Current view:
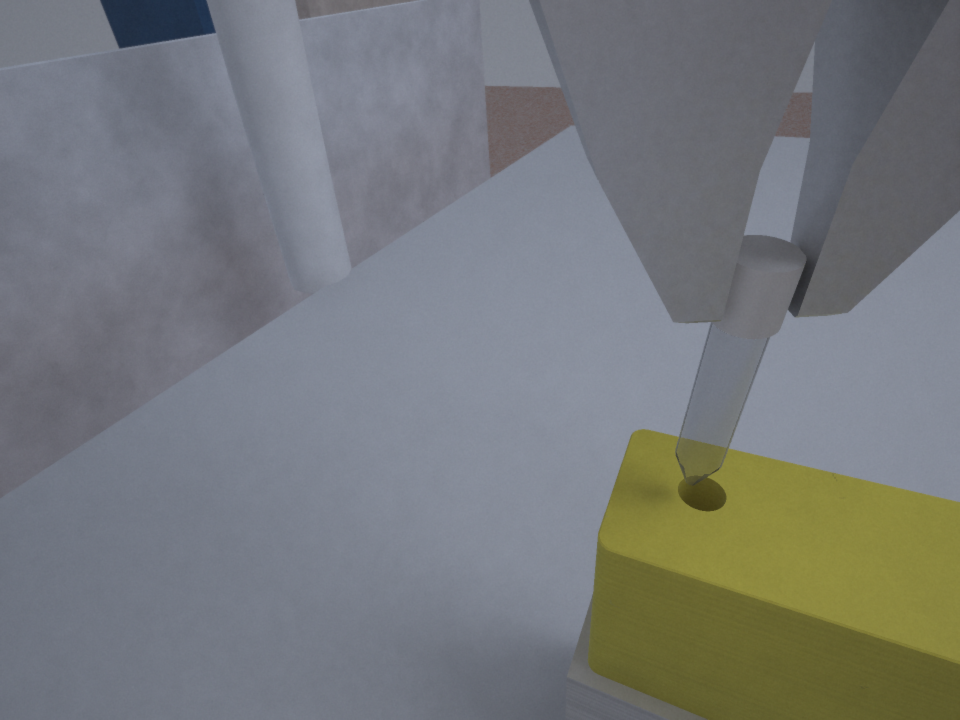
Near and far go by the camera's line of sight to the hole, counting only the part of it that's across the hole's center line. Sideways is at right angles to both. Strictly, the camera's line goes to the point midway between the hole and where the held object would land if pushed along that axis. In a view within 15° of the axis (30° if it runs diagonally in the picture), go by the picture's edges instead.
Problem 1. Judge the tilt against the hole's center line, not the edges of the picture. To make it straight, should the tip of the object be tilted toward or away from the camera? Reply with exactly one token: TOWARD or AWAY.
TOWARD
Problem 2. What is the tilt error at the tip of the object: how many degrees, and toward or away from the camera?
3.6° away from the camera
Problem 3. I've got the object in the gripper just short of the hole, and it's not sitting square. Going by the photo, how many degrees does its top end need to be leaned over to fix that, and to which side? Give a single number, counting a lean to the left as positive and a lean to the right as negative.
3.4°
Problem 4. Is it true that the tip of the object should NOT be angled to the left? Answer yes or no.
yes
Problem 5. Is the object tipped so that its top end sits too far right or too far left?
right
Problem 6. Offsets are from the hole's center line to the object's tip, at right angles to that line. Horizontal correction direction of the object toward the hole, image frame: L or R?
R
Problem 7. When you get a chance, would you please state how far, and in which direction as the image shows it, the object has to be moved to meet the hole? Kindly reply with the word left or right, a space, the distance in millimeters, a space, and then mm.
right 2.7 mm
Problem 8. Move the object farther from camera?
Yes
